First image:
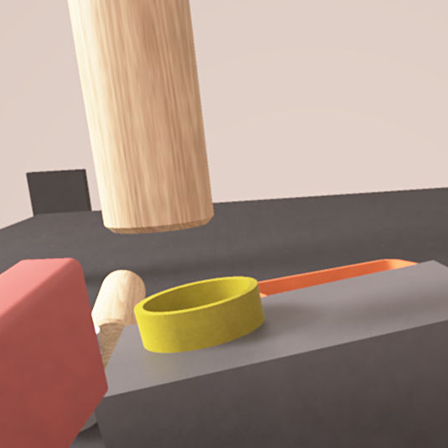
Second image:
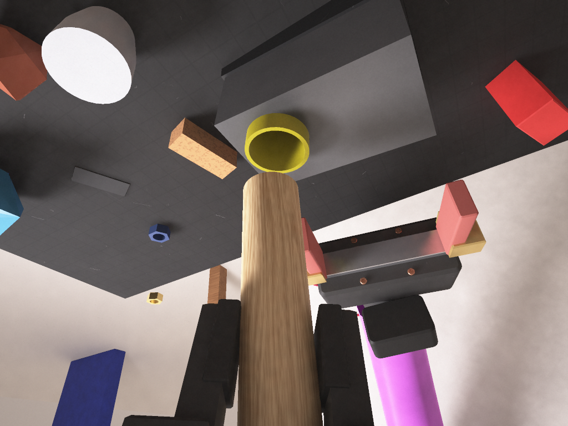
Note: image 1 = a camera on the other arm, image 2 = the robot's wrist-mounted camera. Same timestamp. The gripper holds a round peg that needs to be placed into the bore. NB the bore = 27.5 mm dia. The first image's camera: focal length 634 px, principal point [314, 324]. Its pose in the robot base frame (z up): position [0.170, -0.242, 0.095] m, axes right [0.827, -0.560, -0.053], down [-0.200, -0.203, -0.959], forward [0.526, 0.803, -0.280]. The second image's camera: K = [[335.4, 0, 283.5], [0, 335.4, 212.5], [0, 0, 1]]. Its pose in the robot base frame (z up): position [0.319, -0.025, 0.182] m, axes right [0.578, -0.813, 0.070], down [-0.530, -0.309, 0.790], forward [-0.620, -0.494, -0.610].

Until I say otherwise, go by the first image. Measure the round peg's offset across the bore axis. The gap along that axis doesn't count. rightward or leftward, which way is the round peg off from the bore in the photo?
leftward
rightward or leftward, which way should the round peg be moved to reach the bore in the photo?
rightward
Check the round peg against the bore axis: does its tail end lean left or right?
right
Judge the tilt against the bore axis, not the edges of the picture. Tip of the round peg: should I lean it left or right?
Right.
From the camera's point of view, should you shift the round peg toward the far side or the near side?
The far side
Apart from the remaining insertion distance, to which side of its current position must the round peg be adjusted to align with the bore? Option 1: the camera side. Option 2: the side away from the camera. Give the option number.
2
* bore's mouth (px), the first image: [196, 294]
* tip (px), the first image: [161, 226]
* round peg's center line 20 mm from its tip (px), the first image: [149, 139]
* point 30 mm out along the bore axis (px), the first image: [167, 175]
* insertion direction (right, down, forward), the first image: [0.18, 0.94, 0.29]
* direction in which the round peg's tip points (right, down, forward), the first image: [0.07, 0.96, 0.28]
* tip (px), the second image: [270, 188]
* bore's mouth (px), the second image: [276, 152]
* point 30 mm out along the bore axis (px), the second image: [273, 201]
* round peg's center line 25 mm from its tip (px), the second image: [272, 232]
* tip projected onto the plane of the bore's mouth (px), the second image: [273, 158]
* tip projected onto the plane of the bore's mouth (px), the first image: [179, 300]
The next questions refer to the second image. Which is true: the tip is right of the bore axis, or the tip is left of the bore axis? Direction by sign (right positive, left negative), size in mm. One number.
-1.7
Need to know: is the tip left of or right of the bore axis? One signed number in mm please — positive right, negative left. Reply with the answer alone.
-1.7
